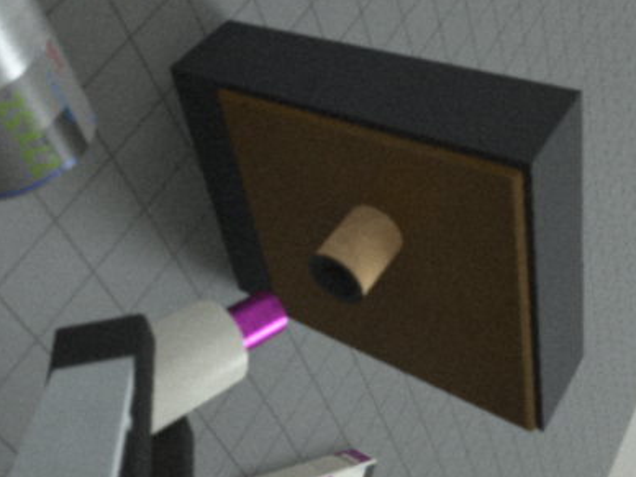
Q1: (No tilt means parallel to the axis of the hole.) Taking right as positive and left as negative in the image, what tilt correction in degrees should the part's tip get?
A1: -16°

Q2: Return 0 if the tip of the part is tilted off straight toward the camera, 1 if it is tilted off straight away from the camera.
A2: 1

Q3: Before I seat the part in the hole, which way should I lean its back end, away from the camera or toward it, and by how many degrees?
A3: Away from the camera, by 11 degrees.

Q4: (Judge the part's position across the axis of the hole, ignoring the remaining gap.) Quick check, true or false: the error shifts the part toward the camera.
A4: False

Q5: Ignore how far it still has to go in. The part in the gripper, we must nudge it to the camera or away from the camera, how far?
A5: To the camera, 2.9 mm.

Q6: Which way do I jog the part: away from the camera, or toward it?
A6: toward

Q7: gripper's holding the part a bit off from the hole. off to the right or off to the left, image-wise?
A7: to the left

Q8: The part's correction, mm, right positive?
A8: 5.2 mm
